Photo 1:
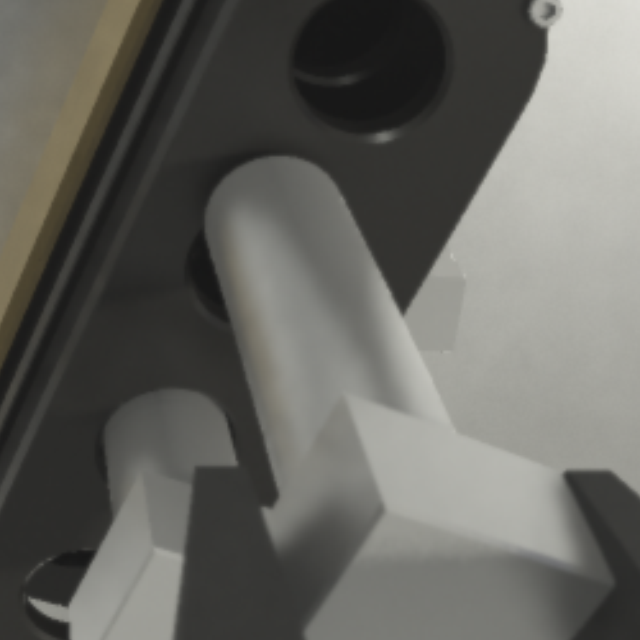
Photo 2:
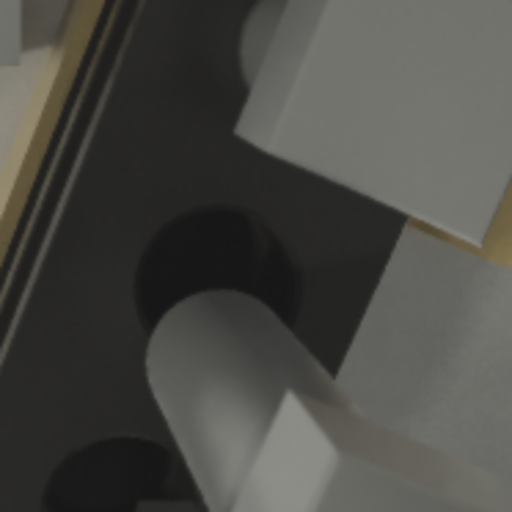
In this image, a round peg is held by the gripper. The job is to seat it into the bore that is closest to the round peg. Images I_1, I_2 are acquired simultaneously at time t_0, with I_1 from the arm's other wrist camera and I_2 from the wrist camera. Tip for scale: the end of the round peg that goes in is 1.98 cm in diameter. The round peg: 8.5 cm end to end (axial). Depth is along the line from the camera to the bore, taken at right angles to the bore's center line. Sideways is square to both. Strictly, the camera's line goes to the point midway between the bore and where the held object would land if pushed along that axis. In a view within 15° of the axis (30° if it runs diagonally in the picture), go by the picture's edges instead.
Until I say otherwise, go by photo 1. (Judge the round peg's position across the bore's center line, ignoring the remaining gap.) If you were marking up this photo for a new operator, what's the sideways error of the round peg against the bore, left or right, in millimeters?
Right, 3.8 mm
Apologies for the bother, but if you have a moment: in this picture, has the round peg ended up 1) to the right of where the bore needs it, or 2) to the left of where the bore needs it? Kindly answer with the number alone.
1
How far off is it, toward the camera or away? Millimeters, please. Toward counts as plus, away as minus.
+8.5 mm
